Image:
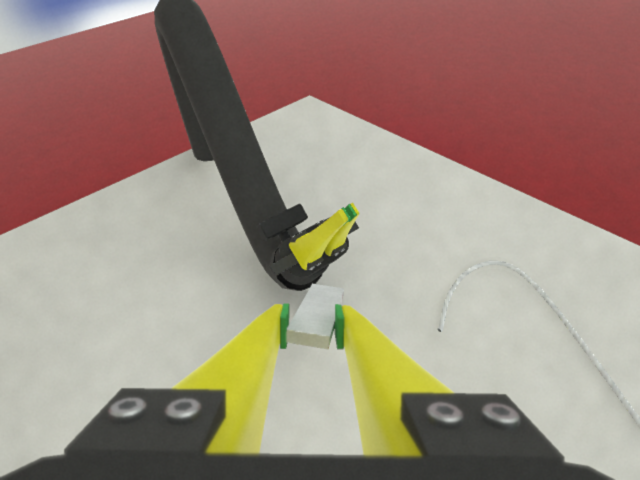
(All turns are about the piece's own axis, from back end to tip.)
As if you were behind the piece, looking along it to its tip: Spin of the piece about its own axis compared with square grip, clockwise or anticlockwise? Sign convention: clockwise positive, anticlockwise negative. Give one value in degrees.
5.1
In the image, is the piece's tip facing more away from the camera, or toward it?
away
